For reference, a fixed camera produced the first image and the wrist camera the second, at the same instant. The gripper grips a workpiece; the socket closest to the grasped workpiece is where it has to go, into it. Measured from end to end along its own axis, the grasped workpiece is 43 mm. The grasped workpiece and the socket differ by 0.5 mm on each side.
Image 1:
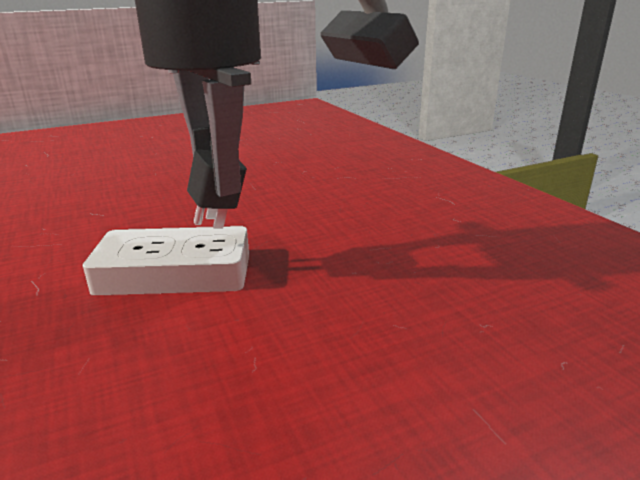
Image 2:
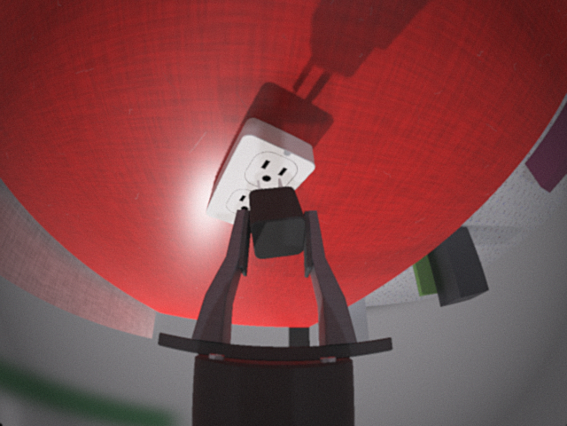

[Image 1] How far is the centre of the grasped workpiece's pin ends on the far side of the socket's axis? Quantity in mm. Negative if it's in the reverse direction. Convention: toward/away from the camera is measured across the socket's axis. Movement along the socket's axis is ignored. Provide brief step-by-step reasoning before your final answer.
Image 1: leading end at (206, 223), socket at (209, 245)
Image 2: leading end at (269, 190), socket at (270, 173)
Let g be the gap along the axis, d the offset away from image 1's camera, and s the offset to the right in image 1
s ≈ -0.1 mm
In image 1 it looks 13.9 mm out along the axis: 0.89 g + 0.45 d = 13.9
In image 2 it looks -0.1 mm across the axis (right is positive): -0.97 d + 0.23 s = -0.1
Solving: g = 15.6 mm, d = 0.1 mm
=> 0.1
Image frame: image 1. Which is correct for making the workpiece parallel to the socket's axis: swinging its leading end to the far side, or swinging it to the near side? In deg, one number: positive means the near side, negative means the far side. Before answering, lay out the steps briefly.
Leading end at (206, 223)
20 mm back along its center line: (212, 194)
If it were straight, that would be at (202, 193)
The difference has a component of 0.9 px to the near side
At about 0.6 px/mm, that's 0.9 / 0.6 = 1.5 mm
Its rear end leans asin(1.5 / 20) = 4° that way, so its leading end points to the far side
=> 4
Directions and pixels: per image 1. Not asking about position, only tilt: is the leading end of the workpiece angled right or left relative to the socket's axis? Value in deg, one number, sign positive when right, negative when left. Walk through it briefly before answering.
Leading end at (206, 223)
20 mm back along its center line: (212, 194)
If it were straight, that would be at (202, 193)
The difference has a component of 10.0 px right
At about 1.69 px/mm, that's 10.0 / 1.69 = 5.9 mm
Its rear end leans asin(5.9 / 20) = 17° that way, so its leading end points left
=> -17
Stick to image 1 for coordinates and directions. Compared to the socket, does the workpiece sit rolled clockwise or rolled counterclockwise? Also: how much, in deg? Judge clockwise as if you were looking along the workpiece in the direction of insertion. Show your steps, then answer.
Across its leading end, its midline runs from (193, 223) to (218, 223)
Matched to the socket, that would run from (193, 220) to (219, 226)
So it's rolled about 29° counterclockwise
=> Counterclockwise, 29 degrees
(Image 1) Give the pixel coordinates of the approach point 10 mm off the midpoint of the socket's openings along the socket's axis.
(207, 231)
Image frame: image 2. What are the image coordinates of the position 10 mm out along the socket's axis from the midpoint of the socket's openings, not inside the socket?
(269, 183)
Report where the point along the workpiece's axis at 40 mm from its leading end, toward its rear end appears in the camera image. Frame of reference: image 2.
(278, 235)
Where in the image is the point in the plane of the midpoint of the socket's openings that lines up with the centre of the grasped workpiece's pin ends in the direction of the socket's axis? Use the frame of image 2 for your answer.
(270, 173)
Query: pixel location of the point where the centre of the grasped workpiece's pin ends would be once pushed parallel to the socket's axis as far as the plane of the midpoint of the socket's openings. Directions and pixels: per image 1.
(209, 245)
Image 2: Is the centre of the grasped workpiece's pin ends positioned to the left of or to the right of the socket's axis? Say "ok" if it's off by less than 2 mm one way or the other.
ok
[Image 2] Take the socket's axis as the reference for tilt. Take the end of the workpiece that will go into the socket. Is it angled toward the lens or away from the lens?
Away from the lens
